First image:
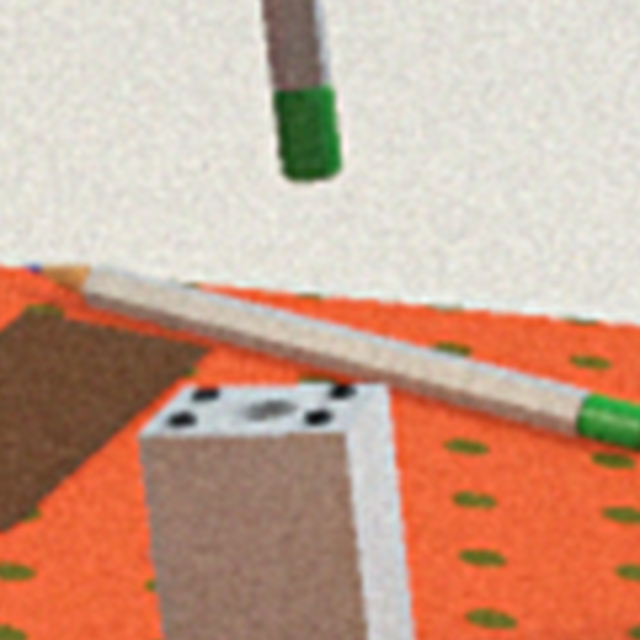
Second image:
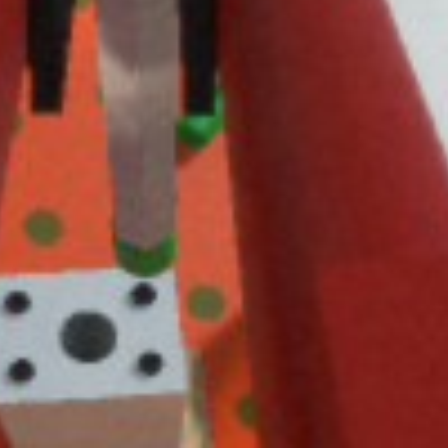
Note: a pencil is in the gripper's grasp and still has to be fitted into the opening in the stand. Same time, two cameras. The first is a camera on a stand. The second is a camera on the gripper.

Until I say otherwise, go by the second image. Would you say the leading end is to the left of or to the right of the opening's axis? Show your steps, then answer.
Leading end at (145, 251), opening at (88, 336)
Gap along the axis ≈ 34.8 mm
Pushed straight in, it lands at (145, 309)
Its miss has a component of 56.7 px to the right
Scale that way ≈ 5.96 px/mm
Offset = 56.7 / 5.96 = 9.5 mm
Final answer: Right
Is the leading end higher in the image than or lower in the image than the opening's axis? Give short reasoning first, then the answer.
Leading end at (145, 251), opening at (88, 336)
Gap along the axis ≈ 34.8 mm
Pushed straight in, it lands at (145, 309)
Its miss has a component of 28.4 px toward the top of the picture
Scale that way ≈ 5.34 px/mm
Offset = 28.4 / 5.34 = 5.3 mm
Final answer: Higher
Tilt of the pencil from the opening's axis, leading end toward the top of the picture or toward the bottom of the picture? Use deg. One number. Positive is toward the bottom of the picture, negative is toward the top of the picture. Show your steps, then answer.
Leading end at (145, 251)
50 mm back along its center line: (139, 125)
If it were straight, that would be at (145, 129)
The difference has a component of 4.0 px toward the top of the picture
At about 7.39 px/mm, that's 4.0 / 7.39 = 0.5 mm
Its back end leans asin(0.5 / 50) = 1° that way, so its leading end points toward the bottom of the picture
Final answer: +1
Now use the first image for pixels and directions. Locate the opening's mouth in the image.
(265, 410)
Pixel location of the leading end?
(312, 177)
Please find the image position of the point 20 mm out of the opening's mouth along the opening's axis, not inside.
(251, 283)
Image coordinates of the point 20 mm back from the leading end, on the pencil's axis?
(297, 45)
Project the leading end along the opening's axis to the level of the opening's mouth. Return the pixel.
(337, 400)
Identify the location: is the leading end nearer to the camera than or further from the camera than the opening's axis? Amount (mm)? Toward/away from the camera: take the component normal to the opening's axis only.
Further, 1.1 mm
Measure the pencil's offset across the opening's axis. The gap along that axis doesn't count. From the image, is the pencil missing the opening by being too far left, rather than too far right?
No
